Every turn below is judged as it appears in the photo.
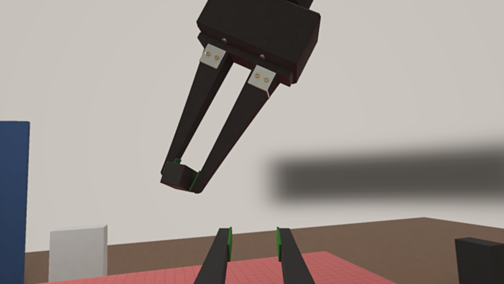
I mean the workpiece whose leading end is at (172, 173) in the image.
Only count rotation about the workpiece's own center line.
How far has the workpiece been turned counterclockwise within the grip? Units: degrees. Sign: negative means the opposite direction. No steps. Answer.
15
